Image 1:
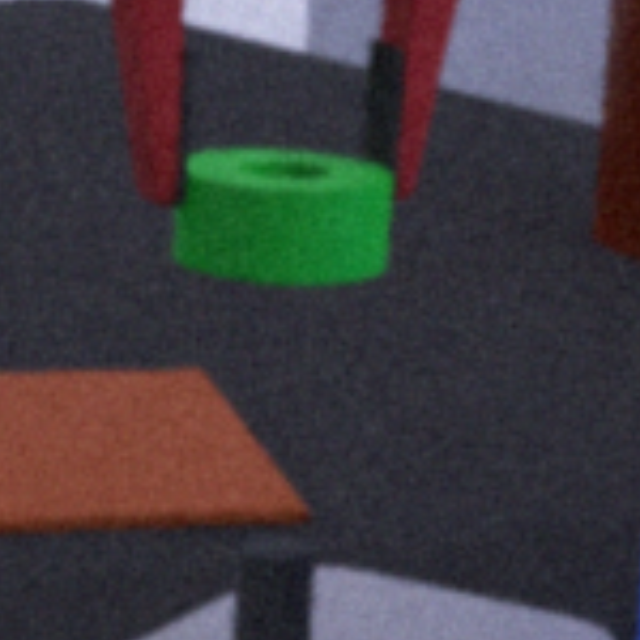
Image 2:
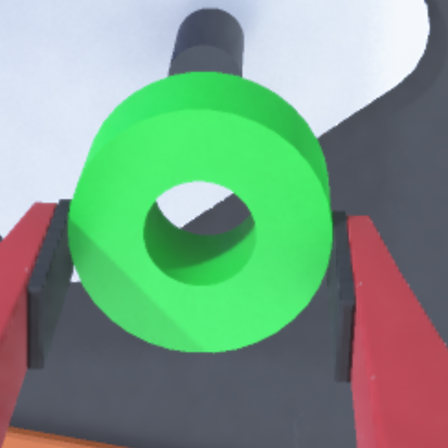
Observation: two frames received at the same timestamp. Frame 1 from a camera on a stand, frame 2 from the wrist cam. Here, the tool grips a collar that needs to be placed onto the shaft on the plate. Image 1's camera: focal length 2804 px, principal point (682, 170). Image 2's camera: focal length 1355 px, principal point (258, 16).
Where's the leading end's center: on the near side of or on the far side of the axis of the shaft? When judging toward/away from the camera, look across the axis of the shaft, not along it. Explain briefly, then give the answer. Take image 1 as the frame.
Image 1: leading end at (280, 261), shaft at (276, 545)
Image 2: leading end at (206, 187), shaft at (204, 80)
Let g be the gap along the axis, d the offset away from image 1's camera, and s the offset to the right in image 1
s ≈ -1.7 mm
In image 1 it looks 38.3 mm out along the axis: 0.95 g + 0.32 d = 38.3
In image 2 it looks 12.3 mm out along the axis: 0.33 g + 0.91 d - 0.26 s = 12.3
Solving: g = 40.9 mm, d = -1.8 mm
=> Near side

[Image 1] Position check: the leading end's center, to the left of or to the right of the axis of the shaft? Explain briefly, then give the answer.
Leading end at (280, 261), shaft at (276, 545)
Gap along the axis ≈ 41.0 mm
Pushed straight on, it lands at (264, 549)
Its miss has a component of 12.4 px left
Scale that way ≈ 7.26 px/mm
Offset = 12.4 / 7.26 = 1.7 mm
=> Left
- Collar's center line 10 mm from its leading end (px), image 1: (284, 189)
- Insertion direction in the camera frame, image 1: [-0.08, 0.98, 0.18]
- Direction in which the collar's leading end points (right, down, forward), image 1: [-0.08, 0.98, 0.18]
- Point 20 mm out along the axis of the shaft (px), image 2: (196, 130)
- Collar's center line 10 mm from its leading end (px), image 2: (201, 223)
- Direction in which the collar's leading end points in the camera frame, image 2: [0.02, -0.28, 0.96]
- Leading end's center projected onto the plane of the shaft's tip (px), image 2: (220, 74)

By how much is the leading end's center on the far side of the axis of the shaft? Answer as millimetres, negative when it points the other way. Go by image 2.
-1.2
